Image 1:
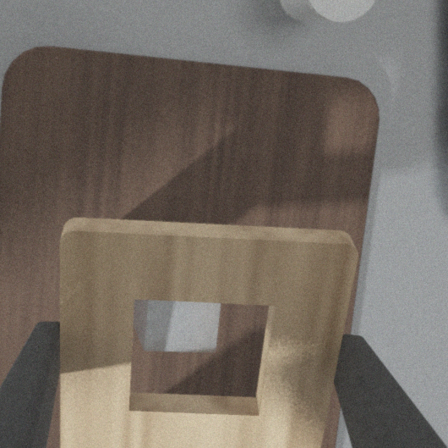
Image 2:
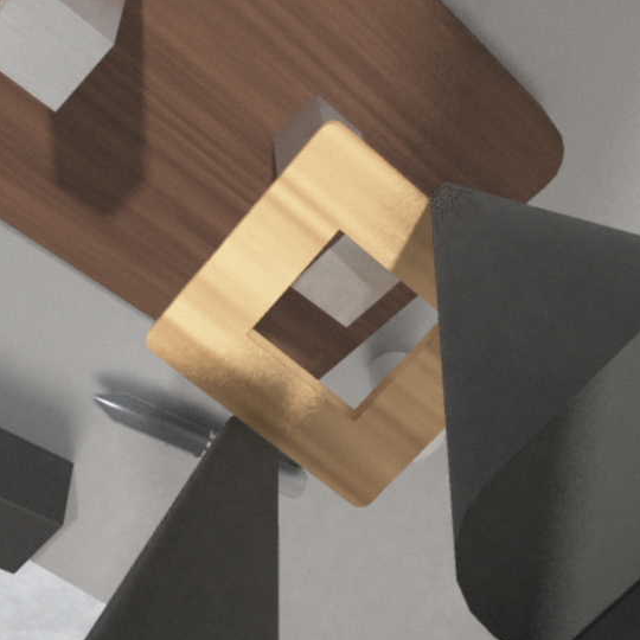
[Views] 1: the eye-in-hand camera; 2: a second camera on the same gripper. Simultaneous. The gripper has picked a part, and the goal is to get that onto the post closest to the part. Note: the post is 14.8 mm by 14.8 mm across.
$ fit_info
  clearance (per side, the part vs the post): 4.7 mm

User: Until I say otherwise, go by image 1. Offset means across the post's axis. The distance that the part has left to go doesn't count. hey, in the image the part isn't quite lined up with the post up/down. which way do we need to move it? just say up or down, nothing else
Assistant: up
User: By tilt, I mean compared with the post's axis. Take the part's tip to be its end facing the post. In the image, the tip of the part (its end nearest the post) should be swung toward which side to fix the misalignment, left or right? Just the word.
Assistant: left
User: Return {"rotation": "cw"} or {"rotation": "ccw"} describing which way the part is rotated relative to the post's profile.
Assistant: {"rotation": "ccw"}
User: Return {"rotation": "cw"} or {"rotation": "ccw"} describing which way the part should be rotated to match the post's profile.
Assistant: {"rotation": "cw"}
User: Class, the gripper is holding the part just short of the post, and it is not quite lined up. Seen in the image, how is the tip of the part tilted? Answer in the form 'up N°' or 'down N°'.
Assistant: up 16.1°
